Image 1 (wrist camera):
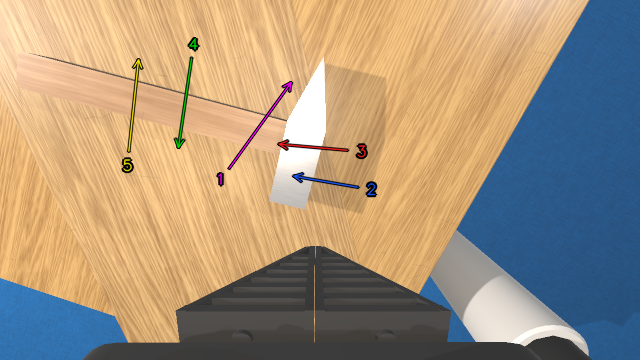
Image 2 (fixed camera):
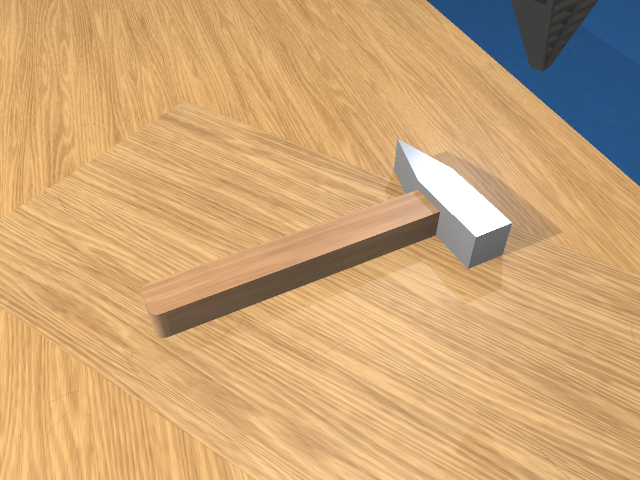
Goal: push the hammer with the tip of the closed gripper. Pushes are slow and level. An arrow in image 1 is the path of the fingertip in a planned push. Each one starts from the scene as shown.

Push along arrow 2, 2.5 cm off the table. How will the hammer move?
It slides, and turns clockwise by about 20° (seen from above).

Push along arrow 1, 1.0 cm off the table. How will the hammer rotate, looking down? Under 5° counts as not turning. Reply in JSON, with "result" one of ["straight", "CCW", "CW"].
{"result": "CW"}

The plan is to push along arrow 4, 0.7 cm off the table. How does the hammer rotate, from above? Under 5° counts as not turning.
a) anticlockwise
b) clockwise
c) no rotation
a
